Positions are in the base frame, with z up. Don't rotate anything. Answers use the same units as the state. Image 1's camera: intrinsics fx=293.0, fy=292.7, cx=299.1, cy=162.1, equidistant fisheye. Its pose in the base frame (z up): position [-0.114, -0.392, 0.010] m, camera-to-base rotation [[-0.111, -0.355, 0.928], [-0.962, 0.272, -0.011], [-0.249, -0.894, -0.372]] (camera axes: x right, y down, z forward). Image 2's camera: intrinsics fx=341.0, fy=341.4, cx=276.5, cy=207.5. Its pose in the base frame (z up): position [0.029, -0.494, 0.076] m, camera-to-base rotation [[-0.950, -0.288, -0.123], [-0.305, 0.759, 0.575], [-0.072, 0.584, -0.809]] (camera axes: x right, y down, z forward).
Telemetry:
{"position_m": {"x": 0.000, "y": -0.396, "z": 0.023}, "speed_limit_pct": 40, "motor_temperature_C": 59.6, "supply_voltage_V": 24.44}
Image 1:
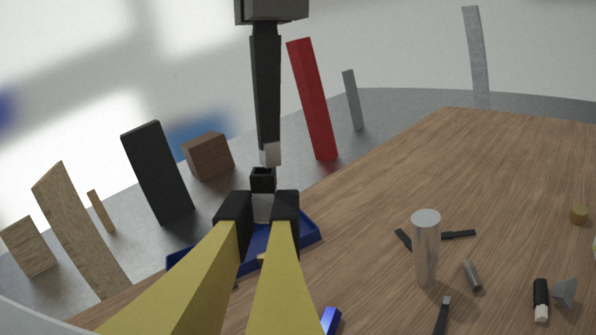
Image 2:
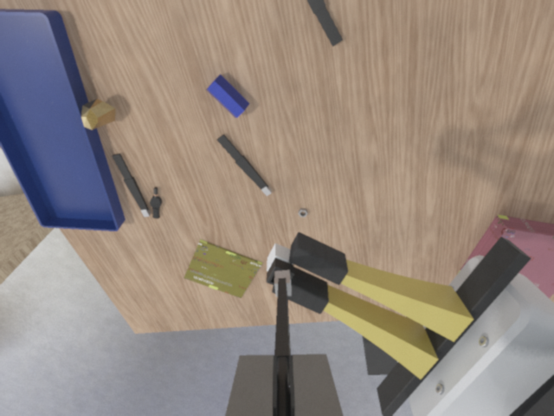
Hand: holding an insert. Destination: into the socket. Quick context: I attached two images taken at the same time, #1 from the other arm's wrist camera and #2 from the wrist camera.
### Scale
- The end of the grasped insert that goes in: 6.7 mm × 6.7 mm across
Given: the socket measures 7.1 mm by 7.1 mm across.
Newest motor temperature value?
59.6 C
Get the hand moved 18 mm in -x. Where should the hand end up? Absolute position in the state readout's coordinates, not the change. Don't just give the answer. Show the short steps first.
Now at {"x": 0.000, "y": -0.396, "z": 0.023}
Move by {"x": -0.018, "y": 0.000, "z": 0.000}
x: 0.000 - 0.018 = -0.018
y: -0.396 + 0.000 = -0.396
z: 0.023 + 0.000 = 0.023
=> {"x": -0.018, "y": -0.396, "z": 0.023}
